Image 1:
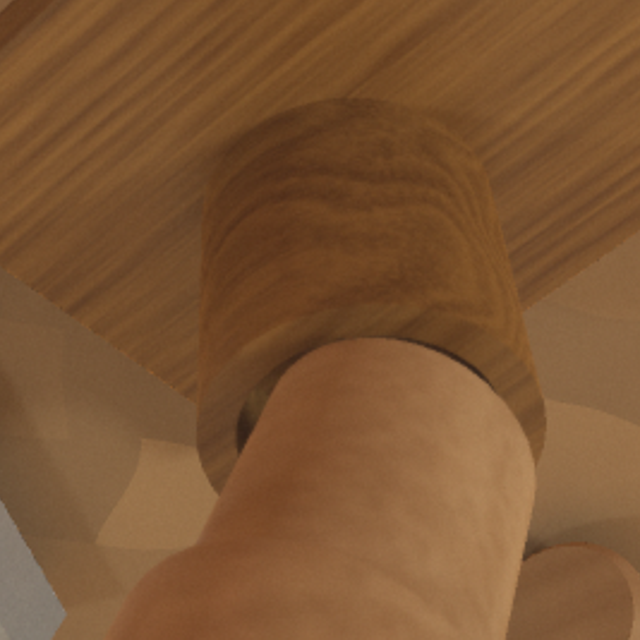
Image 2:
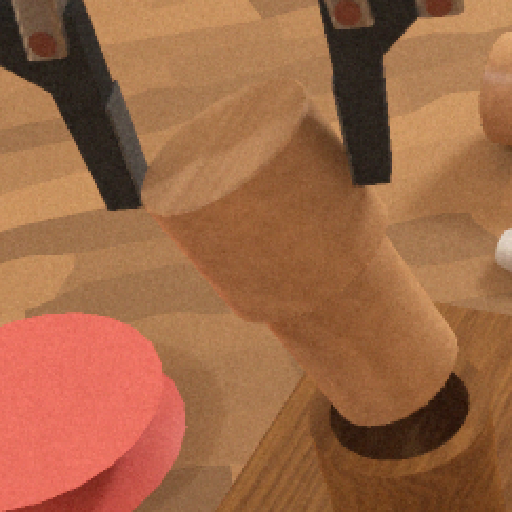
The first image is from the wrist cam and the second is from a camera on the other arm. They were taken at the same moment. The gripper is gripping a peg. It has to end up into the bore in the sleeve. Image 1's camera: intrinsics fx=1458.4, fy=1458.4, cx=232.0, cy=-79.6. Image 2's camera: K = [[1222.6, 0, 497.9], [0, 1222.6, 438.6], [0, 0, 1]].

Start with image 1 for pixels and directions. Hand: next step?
Tilt the peg's tail end 17° right and 12° farther from the camera, pivoting on its tip. Shift the peg 3.1 mm left and 3.2 mm farther from the camera. Then guide it straight in.
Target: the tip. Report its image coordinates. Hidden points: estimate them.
(399, 448)
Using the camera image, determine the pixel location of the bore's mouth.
(370, 436)
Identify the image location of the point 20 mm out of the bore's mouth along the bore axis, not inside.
(386, 587)
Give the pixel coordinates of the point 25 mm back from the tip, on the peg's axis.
(342, 609)
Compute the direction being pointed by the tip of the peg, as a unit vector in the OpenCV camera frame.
[0.32, -0.30, 0.90]
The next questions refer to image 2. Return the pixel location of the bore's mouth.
(399, 407)
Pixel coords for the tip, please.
(400, 377)
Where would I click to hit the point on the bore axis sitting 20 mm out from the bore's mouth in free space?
(385, 341)
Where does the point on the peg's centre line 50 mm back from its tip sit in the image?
(274, 211)
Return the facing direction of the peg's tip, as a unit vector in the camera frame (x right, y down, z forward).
[0.44, 0.61, 0.65]
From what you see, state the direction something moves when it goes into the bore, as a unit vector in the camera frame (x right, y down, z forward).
[0.09, 0.67, 0.74]
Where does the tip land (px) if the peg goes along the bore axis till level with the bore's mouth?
(404, 393)
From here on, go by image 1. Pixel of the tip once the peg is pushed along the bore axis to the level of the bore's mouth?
(395, 414)
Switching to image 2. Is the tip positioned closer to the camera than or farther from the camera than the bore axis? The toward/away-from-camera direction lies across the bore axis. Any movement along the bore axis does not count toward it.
farther
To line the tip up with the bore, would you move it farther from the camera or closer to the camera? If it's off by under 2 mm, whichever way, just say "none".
closer
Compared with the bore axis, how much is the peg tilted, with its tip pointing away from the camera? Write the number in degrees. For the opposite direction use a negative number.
-5
